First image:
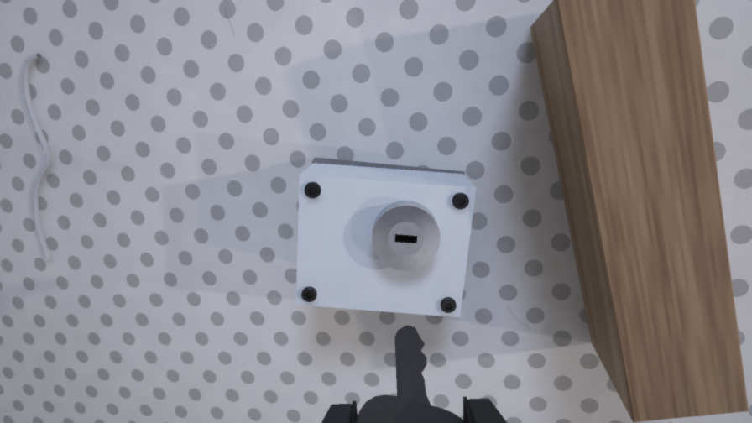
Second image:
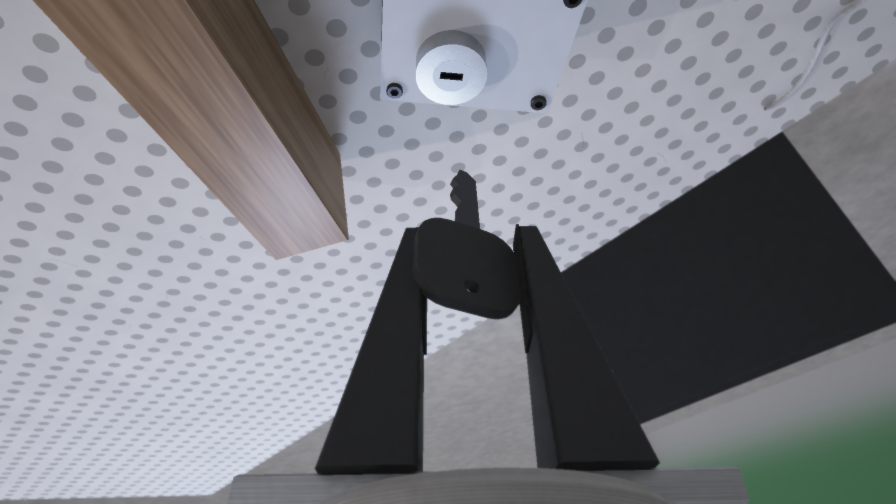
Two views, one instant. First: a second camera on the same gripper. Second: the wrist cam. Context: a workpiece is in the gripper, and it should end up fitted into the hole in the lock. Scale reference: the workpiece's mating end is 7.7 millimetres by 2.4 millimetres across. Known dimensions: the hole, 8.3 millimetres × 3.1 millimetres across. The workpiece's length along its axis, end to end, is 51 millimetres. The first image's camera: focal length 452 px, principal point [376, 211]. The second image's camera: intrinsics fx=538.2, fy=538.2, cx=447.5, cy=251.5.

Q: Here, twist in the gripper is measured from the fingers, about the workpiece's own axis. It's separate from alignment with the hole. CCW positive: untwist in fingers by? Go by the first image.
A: +23°

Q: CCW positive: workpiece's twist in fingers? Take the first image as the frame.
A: -23°

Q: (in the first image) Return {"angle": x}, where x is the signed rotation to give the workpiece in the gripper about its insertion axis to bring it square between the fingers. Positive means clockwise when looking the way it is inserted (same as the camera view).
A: {"angle": -23}

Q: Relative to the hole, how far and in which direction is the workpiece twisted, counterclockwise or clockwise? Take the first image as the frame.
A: It's twisted 16° clockwise.

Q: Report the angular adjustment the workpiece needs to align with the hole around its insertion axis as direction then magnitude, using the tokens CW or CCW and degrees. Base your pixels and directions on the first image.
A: CCW 16

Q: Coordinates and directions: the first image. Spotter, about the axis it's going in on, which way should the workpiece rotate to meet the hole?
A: Counterclockwise

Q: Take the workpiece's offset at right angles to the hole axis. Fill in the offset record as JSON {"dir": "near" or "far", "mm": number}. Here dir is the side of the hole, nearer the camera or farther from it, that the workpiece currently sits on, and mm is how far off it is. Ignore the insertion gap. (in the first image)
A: {"dir": "far", "mm": 7}

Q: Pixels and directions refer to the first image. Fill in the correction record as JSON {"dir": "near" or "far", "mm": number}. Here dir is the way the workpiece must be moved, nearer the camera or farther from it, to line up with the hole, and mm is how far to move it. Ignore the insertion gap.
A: {"dir": "near", "mm": 7}

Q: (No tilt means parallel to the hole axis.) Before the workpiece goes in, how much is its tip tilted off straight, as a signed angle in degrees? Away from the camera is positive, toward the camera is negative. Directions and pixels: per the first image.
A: -12°

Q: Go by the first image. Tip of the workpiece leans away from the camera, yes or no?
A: No

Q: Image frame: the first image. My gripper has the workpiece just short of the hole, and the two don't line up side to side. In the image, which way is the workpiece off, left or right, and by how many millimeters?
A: Left, 1 mm
